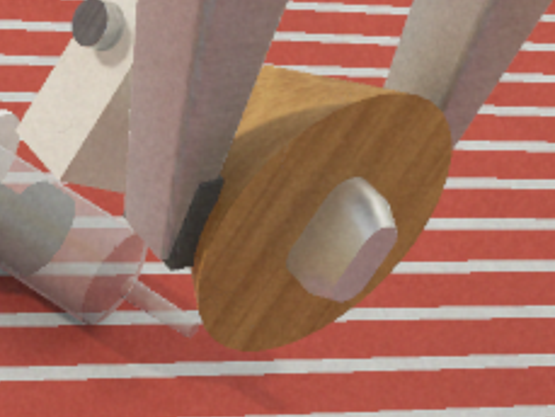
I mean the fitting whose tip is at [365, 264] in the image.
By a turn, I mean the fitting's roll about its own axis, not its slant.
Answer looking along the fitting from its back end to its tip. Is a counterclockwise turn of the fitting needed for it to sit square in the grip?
No
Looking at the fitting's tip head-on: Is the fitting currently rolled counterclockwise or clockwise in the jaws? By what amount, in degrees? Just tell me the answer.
Clockwise, 20 degrees
